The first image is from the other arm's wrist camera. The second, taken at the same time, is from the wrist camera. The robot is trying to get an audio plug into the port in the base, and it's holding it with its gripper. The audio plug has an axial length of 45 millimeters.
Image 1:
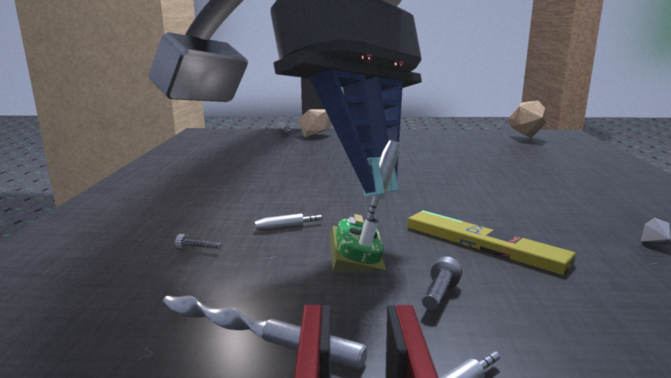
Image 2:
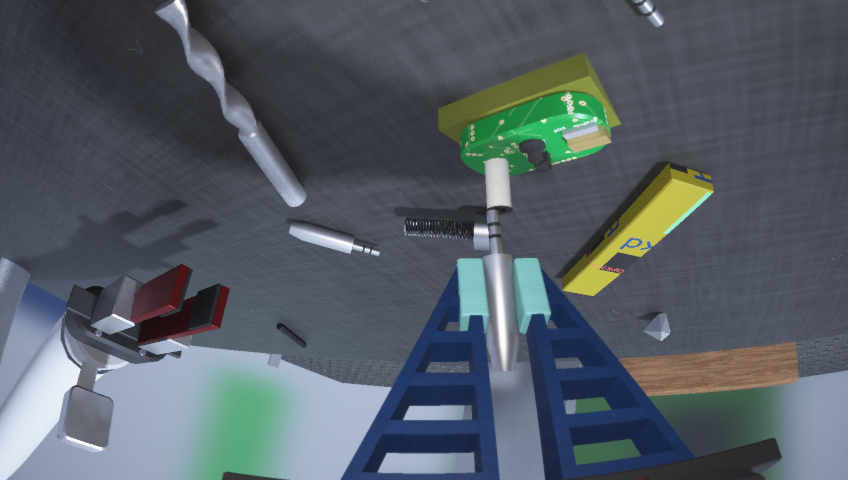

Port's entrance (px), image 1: (372, 219)
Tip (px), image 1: (369, 219)
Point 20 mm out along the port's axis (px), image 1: (382, 186)
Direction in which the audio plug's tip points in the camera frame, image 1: [-0.27, 0.92, 0.26]
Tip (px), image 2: (492, 210)
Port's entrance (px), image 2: (499, 210)
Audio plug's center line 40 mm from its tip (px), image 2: (503, 351)
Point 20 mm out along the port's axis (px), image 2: (502, 278)
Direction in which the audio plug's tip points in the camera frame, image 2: [-0.04, -0.96, 0.28]
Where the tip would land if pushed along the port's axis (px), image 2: (492, 209)
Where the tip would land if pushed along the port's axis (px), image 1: (369, 219)
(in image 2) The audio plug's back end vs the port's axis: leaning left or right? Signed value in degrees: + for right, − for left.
2
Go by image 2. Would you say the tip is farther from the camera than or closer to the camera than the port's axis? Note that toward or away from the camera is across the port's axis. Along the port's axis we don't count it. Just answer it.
Closer
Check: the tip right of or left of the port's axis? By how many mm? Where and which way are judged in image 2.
Left, 2.0 mm
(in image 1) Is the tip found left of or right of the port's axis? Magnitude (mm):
Left, 1.6 mm
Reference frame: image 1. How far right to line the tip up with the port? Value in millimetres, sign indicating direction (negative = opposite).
1.6
